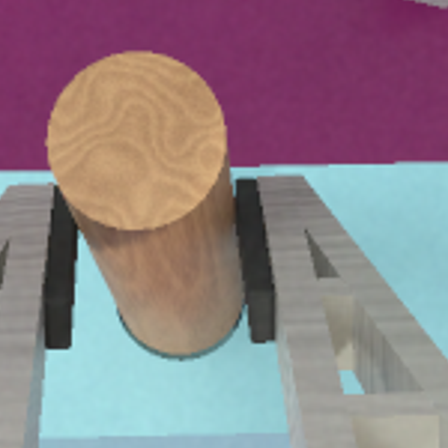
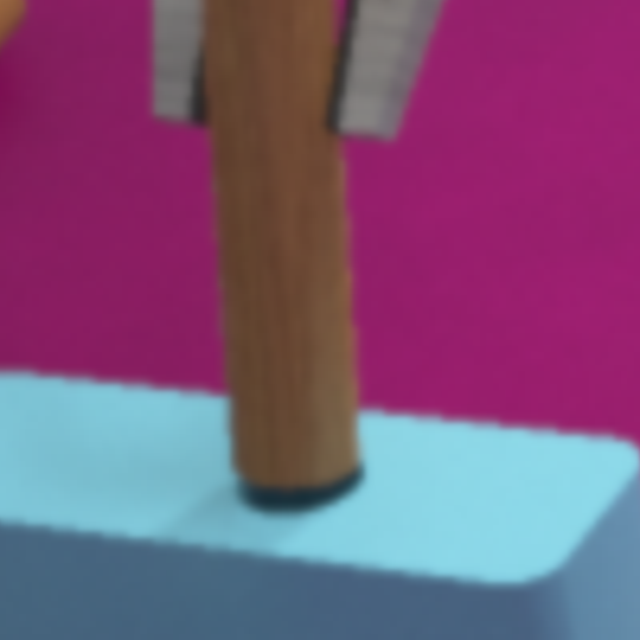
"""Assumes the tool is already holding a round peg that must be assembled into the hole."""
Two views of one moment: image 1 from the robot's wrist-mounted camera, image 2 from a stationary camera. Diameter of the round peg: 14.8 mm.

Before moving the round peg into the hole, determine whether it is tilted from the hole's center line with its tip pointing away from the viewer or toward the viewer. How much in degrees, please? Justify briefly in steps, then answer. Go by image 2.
If it were straight, the round peg would be seen about 61° from end-on
It's seen about 66° from end-on
Its back end leans 66 - 61 = 5° away from the viewer, so its tip points toward the viewer
So: toward, 5 degrees

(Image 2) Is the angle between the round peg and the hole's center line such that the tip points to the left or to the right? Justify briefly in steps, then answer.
Tip at [296, 460]
50 mm back along its center line: [270, 46]
If it were straight, that would be at [220, 67]
The difference has a component of 53.5 px to the right
At about 9.1 px/mm, that's 53.5 / 9.1 = 5.9 mm
Its back end leans asin(5.9 / 50) = 7° that way, so its tip points to the left
So: left
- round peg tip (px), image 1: [180, 286]
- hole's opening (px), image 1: [180, 294]
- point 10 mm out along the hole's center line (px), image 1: [180, 267]
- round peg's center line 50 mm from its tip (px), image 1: [151, 191]
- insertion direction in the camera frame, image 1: [0.01, 0.54, 0.84]
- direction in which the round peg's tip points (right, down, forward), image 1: [0.07, 0.43, 0.90]
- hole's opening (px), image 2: [300, 480]
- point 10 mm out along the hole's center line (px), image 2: [285, 404]
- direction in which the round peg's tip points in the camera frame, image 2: [0.05, 0.95, 0.32]
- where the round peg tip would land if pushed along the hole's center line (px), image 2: [299, 481]
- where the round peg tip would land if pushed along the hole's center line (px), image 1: [180, 294]

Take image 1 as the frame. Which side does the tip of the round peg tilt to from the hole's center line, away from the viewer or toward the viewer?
away

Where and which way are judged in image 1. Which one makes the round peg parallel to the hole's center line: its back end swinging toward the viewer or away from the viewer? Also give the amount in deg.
away, 8 degrees
